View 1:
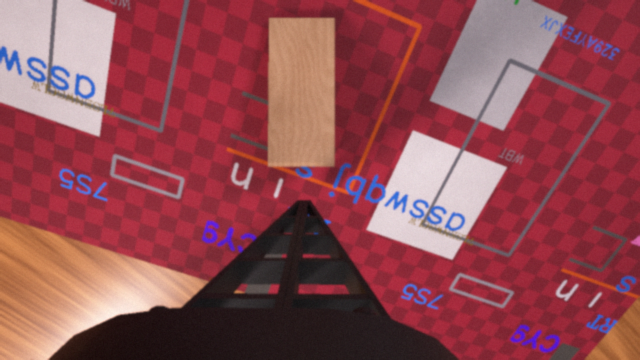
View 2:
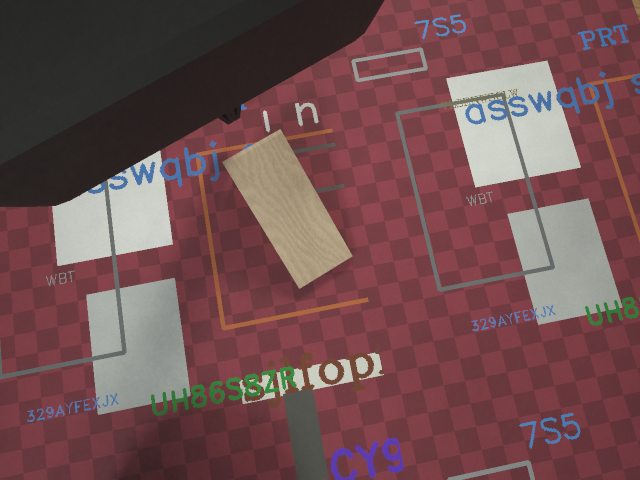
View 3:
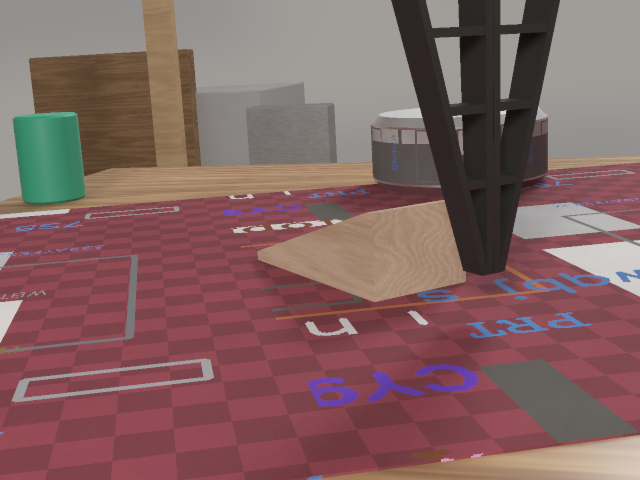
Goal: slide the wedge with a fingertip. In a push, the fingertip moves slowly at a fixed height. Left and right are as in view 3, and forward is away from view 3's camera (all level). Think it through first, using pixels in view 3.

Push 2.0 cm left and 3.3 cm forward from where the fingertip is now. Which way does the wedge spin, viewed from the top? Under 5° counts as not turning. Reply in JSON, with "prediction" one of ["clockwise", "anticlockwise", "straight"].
Center of mass: (369, 247)
Path: (483, 270) to (394, 247)
The line of the push goes through the center of mass.
That leaves almost no lever to turn it.
Answer: {"prediction": "straight"}
